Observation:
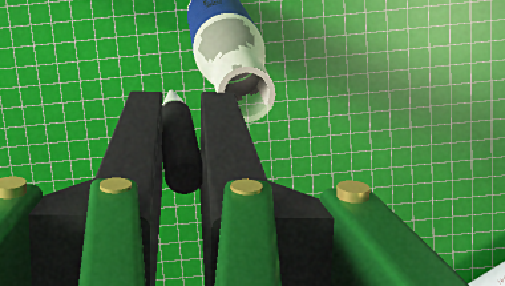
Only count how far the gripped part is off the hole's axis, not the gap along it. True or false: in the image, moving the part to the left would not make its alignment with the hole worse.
False
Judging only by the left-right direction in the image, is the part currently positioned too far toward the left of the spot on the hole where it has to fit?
Yes
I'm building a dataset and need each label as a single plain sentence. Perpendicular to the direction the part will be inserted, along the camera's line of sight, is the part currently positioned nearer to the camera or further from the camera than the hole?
It is positioned nearer to the camera.
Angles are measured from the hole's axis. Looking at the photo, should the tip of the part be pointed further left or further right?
It should be pointed further right.
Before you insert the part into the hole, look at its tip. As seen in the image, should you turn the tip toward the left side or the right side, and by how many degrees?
The right side, 2 degrees
